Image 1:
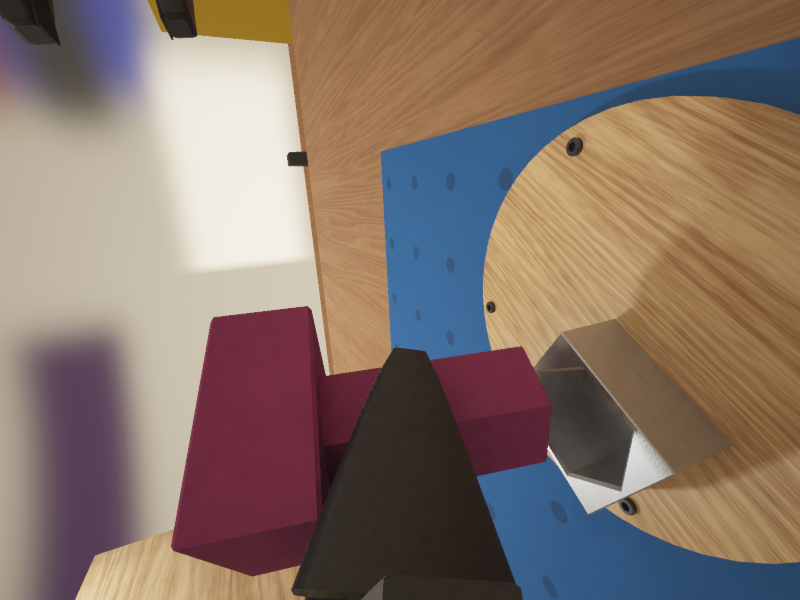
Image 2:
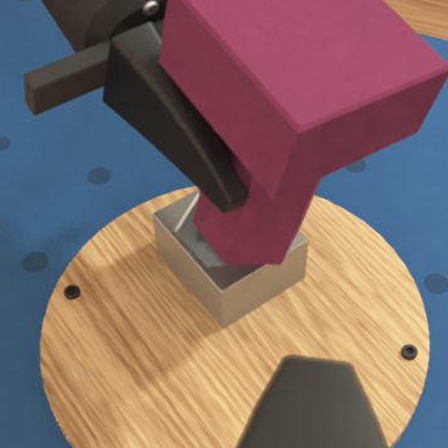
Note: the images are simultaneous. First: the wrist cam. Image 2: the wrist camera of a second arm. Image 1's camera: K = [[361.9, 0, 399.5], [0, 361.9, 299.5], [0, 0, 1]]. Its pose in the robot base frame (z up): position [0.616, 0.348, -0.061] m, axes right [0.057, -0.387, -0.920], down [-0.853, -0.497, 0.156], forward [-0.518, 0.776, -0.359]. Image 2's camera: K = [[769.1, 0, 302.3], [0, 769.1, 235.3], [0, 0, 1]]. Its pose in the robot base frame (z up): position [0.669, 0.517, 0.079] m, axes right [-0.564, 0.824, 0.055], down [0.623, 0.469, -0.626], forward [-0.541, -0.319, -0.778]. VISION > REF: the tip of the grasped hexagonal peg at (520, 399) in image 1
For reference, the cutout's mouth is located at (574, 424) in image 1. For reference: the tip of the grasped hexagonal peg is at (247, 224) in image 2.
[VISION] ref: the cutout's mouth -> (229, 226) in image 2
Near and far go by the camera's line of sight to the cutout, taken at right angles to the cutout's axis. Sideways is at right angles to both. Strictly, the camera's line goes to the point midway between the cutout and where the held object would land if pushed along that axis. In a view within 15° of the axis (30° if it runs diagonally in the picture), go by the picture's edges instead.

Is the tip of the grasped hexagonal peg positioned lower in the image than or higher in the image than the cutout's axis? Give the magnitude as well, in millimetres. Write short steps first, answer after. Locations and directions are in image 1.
Tip at (520, 399), cutout at (574, 424)
Gap along the axis ≈ 13.8 mm
Pushed straight in, it lands at (552, 389)
Its miss has a component of 40.5 px toward the top of the picture
Scale that way ≈ 3.23 px/mm
Offset = 40.5 / 3.23 = 12.5 mm
=> Higher, 12.5 mm
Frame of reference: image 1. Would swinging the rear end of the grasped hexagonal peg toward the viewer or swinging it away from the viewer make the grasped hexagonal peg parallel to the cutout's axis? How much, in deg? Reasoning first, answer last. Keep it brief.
If it were straight, the grasped hexagonal peg would be seen about 55° from end-on
It's seen about 65° from end-on
Its rear end leans 65 - 55 = 10° away from the viewer, so its tip points toward the viewer
=> Toward, 10°
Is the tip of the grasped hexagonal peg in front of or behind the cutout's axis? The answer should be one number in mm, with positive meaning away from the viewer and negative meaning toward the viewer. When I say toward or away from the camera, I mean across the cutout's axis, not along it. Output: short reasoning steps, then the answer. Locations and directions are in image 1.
Image 1: tip at (520, 399), cutout at (574, 424)
Image 2: tip at (247, 224), cutout at (229, 226)
Let g be the gap along the axis, d the offset away from image 1's camera, and s the offset downward in image 1
s ≈ -12.5 mm
In image 1 it looks 11.7 mm out along the axis: 0.76 g + 0.64 d + 0.04 s = 11.7
In image 2 it looks 6.5 mm across the axis (right is positive): 0.94 d - 0.33 s = 6.5
Solving: g = 13.9 mm, d = 2.5 mm
=> 2.5
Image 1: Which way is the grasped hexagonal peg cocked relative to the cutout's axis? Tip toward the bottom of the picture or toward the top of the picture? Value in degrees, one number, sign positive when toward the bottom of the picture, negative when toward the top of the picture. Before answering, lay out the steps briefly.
Tip at (520, 399)
50 mm back along its center line: (372, 425)
If it were straight, that would be at (380, 444)
The difference has a component of 22.2 px toward the top of the picture
At about 3.52 px/mm, that's 22.2 / 3.52 = 6.3 mm
Its rear end leans asin(6.3 / 50) = 7° that way, so its tip points toward the bottom of the picture
=> 7
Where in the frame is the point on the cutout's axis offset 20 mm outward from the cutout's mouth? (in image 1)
(526, 442)
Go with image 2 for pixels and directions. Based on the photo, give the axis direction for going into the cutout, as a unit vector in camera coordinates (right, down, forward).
[-0.05, 0.63, 0.78]
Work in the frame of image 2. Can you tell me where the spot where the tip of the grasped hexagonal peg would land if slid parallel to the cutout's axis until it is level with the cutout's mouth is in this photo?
(247, 248)
